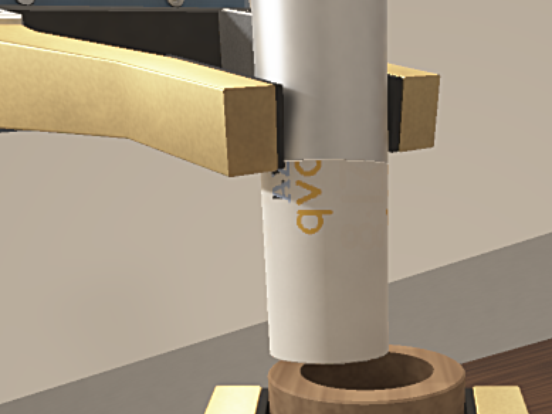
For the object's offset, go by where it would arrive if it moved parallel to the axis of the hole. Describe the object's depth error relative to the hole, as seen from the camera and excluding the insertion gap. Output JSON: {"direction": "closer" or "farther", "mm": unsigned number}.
{"direction": "farther", "mm": 2.0}

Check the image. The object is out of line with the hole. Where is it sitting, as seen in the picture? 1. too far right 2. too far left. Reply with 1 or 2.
2

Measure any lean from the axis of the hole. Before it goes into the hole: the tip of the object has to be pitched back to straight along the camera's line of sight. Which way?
Away from the lens

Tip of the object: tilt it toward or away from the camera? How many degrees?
Away, 5°

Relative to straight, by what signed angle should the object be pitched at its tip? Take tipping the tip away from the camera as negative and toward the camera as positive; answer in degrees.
-5°
